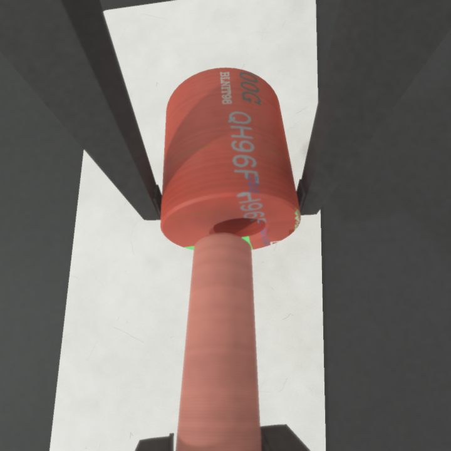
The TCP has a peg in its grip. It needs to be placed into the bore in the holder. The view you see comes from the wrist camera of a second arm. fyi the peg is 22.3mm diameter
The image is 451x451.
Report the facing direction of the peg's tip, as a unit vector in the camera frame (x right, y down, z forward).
[0.01, -0.82, 0.58]

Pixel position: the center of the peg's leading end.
(222, 245)

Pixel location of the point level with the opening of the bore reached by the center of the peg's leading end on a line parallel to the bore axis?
(221, 219)

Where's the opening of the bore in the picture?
(239, 231)

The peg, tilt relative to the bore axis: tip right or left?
right

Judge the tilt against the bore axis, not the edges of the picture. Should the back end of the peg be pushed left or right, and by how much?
Right, 3°

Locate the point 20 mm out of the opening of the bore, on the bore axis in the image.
(243, 275)

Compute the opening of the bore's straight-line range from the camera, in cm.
12.4 cm

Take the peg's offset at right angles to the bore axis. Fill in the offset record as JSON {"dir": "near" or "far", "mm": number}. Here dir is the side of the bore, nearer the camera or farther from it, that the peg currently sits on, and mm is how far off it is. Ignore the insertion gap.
{"dir": "near", "mm": 13.5}

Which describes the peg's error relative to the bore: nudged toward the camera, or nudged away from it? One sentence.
It's nudged toward the camera.

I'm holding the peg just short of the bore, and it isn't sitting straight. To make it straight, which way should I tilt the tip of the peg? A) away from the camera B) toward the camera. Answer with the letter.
B

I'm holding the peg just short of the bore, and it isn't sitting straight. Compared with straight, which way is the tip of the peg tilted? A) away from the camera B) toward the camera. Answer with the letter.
A

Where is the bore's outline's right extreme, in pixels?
(265, 229)

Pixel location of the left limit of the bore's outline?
(213, 233)
